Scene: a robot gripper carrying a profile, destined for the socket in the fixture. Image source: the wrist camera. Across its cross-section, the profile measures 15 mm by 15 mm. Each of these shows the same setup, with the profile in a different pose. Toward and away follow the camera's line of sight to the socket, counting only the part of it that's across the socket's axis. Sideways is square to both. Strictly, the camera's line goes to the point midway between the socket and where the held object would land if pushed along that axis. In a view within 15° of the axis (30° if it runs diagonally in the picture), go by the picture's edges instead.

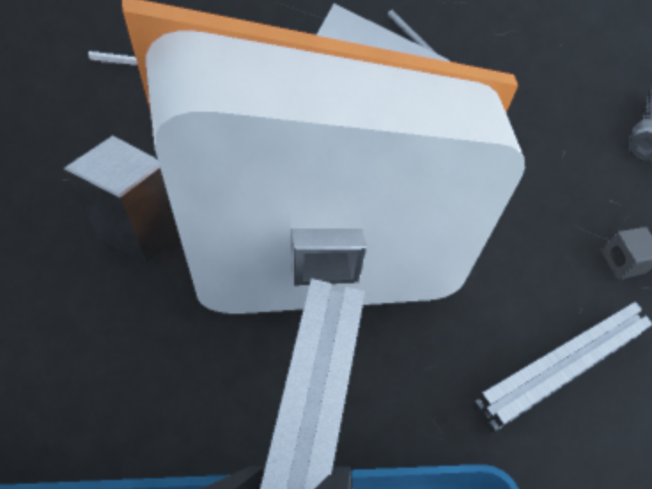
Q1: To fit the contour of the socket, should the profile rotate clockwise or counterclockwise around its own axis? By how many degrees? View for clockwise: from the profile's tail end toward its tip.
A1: counterclockwise, 1°
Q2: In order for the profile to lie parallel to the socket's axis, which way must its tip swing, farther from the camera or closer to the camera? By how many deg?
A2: 0°
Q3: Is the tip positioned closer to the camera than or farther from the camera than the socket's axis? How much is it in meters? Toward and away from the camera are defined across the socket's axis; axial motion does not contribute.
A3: farther, 0.0016 m
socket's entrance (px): (329, 267)

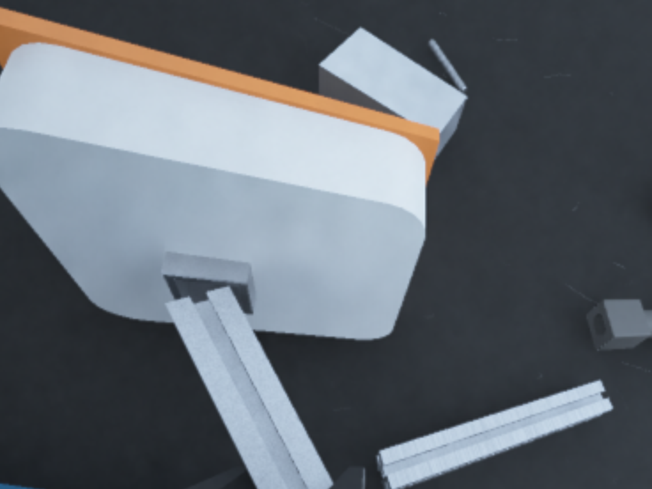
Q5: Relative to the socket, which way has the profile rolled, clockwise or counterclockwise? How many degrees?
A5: 0°
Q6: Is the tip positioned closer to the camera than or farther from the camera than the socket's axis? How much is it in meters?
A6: closer, 0.0066 m
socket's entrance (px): (211, 296)

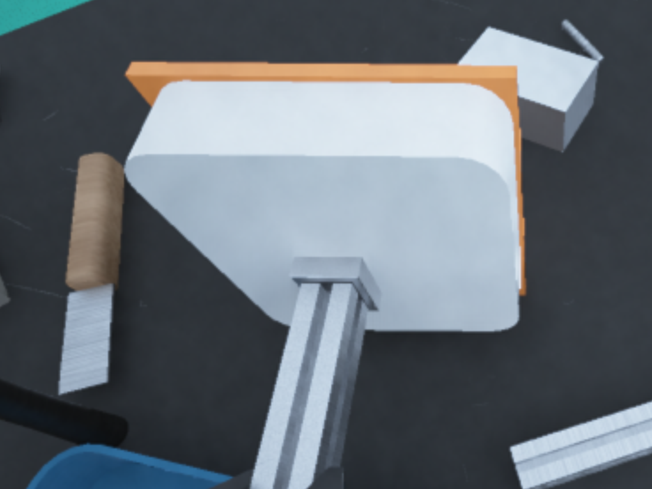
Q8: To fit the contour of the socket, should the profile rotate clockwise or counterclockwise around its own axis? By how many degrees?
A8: 0°
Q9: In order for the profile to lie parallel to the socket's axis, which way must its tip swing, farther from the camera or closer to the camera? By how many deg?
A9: 0°
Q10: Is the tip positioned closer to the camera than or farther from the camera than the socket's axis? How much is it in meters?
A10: 0.0000 m
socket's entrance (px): (336, 295)
